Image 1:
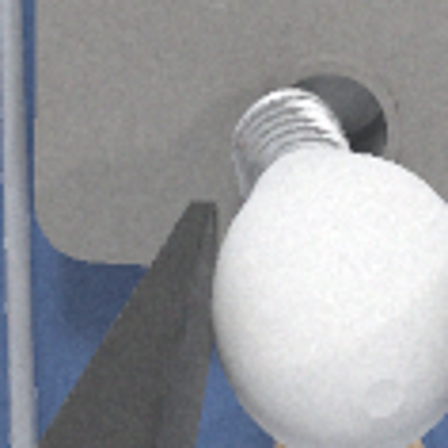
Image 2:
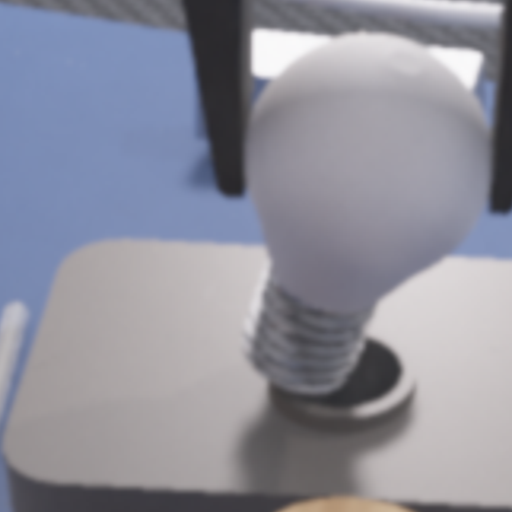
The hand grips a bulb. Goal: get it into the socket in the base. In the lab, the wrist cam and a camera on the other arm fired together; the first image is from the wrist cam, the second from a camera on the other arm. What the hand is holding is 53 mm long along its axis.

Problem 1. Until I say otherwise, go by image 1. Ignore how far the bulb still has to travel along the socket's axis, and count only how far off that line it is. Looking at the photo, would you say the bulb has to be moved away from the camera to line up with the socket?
No
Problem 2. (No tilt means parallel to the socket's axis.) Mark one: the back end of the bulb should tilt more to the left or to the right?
left
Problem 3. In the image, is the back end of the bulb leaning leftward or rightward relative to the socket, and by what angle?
Rightward, 17°
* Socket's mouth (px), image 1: [328, 131]
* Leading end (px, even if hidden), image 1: [284, 138]
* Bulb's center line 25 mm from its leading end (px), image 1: [323, 239]
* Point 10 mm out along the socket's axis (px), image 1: [325, 164]
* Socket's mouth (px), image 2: [341, 369]
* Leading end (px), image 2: [296, 355]
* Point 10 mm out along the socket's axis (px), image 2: [341, 314]
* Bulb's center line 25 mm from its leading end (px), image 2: [344, 227]
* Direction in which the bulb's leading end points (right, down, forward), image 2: [-0.34, 0.68, 0.65]
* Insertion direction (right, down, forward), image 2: [-0.07, 0.77, 0.64]
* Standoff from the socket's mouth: 2 mm
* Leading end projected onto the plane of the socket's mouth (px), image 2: [296, 368]
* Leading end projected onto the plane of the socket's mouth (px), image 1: [285, 131]
